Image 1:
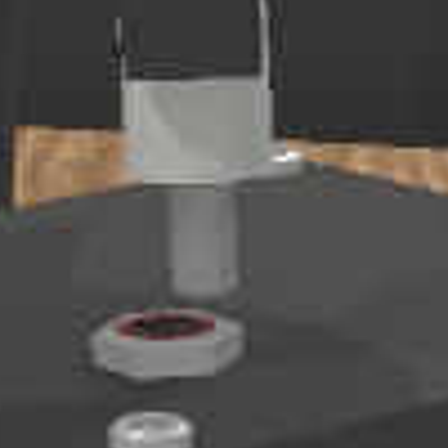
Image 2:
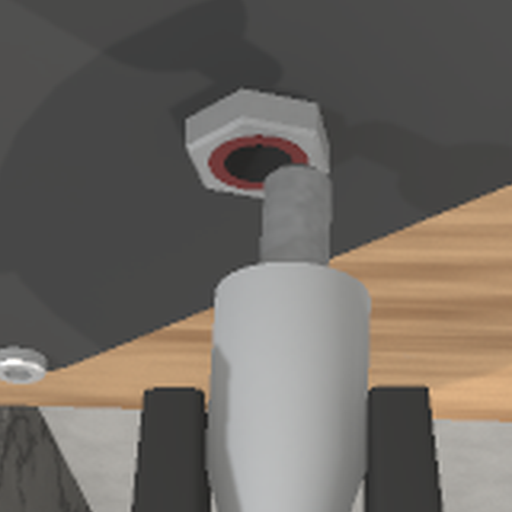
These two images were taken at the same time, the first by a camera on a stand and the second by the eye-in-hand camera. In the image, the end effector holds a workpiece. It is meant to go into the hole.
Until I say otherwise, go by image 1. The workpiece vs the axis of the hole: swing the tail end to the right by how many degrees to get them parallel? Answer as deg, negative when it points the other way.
0
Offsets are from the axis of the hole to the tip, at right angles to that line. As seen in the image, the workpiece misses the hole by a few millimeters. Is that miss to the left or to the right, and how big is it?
To the right, 3.5 mm
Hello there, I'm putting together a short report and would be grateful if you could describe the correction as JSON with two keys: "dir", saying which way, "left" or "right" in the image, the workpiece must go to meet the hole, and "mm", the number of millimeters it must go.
{"dir": "left", "mm": 3.5}
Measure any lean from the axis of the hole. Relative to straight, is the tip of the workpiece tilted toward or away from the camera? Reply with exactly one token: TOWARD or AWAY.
TOWARD
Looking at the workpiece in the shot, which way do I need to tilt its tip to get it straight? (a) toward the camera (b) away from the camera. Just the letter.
b
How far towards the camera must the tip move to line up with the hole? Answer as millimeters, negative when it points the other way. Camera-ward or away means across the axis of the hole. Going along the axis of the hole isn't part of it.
-3.6
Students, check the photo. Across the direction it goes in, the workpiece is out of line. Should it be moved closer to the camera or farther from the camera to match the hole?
Farther
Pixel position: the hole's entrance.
(166, 326)
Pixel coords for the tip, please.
(205, 296)
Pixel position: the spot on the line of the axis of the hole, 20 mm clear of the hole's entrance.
(154, 104)
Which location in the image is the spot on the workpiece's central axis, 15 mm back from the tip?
(197, 125)
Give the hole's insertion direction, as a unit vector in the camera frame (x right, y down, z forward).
[0.09, 0.98, 0.18]
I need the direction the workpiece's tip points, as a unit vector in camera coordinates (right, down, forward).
[0.08, 0.99, 0.14]
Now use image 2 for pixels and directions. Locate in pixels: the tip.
(298, 176)
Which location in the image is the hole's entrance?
(258, 163)
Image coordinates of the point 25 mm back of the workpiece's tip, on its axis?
(285, 465)
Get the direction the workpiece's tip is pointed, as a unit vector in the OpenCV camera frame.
[0.04, -0.96, 0.26]
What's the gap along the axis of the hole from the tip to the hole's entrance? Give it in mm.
3.5 mm
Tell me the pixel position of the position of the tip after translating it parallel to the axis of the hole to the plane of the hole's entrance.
(298, 137)
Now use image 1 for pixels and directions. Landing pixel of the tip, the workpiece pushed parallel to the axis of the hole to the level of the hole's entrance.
(207, 336)
